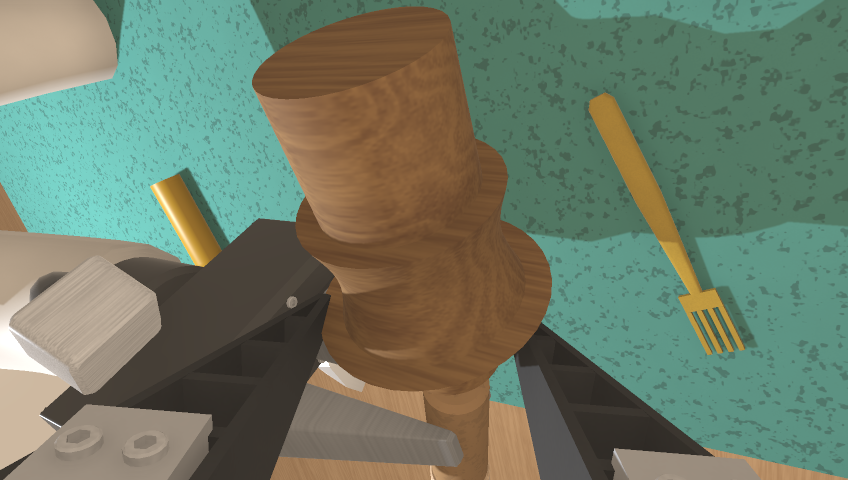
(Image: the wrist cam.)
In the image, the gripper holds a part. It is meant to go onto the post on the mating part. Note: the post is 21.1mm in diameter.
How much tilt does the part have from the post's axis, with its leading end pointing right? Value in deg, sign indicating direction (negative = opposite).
10

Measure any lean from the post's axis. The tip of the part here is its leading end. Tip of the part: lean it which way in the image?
Left

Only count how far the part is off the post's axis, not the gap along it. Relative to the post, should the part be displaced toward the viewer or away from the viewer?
Away from the viewer

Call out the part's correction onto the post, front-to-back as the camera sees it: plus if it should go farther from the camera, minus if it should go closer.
+7 mm

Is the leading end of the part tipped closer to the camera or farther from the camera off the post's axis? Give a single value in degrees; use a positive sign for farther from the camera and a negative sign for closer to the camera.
-1

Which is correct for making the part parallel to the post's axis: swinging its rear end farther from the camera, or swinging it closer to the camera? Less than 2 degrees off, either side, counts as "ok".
ok

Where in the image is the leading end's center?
[453, 352]

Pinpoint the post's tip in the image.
[455, 380]

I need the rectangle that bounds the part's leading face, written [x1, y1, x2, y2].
[405, 314, 502, 395]

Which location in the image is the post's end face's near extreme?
[456, 405]

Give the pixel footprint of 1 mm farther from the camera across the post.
2.8

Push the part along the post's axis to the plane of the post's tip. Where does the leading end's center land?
[455, 399]

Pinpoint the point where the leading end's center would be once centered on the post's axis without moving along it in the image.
[453, 332]
